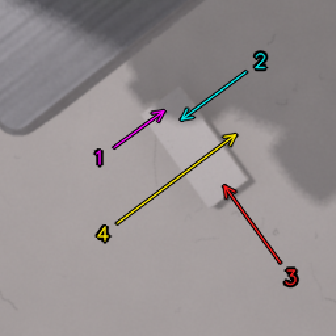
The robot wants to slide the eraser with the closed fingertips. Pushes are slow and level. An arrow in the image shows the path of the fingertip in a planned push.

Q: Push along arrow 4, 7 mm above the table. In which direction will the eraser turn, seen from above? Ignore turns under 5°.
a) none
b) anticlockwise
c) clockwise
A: b
